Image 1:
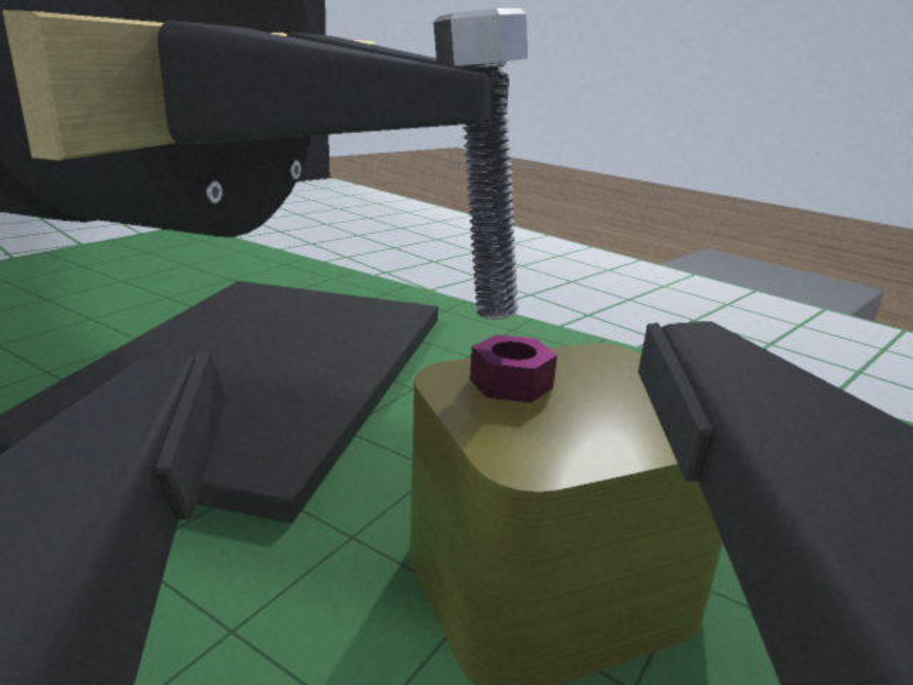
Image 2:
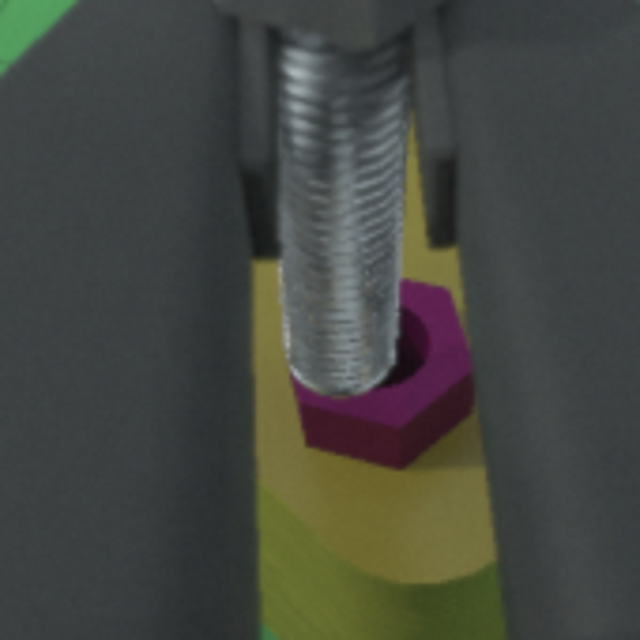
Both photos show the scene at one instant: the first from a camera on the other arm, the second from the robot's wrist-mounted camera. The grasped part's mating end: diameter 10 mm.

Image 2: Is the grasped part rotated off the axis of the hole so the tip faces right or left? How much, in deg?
2° left
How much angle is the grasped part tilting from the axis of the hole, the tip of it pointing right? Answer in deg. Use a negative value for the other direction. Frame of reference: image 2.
-2
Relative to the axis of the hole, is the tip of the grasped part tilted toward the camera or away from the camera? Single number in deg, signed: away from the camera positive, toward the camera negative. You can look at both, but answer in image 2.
7
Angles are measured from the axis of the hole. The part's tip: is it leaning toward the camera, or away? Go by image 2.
away
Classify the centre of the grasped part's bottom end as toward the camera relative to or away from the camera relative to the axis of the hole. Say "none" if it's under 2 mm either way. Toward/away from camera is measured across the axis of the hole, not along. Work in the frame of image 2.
toward
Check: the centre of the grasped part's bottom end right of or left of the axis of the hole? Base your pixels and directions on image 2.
left
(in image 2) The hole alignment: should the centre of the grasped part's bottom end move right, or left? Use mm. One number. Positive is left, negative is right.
-3.4
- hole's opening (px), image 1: (514, 350)
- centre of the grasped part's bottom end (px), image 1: (497, 312)
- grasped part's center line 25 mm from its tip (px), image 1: (490, 202)
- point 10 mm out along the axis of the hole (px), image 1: (518, 309)
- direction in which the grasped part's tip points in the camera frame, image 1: [0.08, 0.91, 0.40]
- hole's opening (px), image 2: (376, 344)
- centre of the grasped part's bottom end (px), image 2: (339, 350)
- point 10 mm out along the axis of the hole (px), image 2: (373, 282)
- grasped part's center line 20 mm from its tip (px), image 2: (339, 232)
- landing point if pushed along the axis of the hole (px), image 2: (344, 392)
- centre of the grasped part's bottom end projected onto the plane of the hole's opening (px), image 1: (494, 341)
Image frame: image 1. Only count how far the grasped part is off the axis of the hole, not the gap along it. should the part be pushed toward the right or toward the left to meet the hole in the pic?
toward the right
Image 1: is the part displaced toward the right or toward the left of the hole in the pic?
toward the left
